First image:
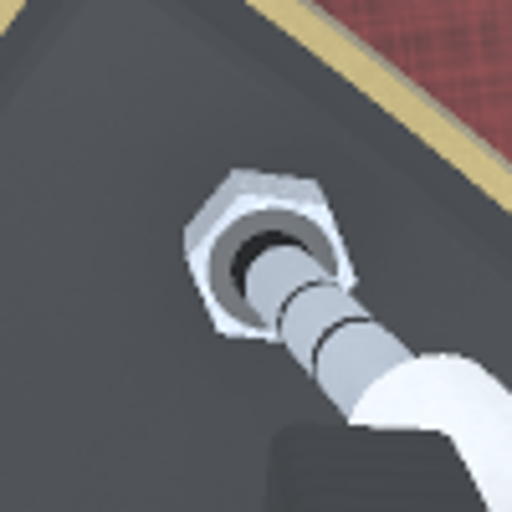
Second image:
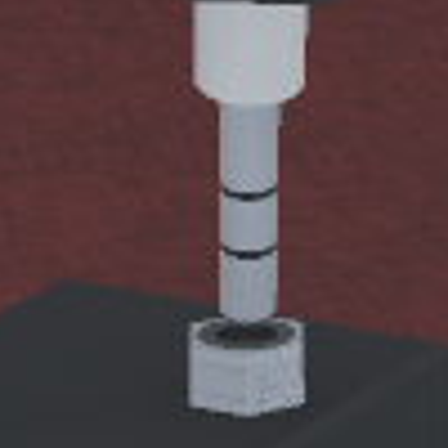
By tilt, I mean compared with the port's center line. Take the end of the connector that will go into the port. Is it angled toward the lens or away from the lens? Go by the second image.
Away from the lens

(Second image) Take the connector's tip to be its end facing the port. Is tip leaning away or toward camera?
away
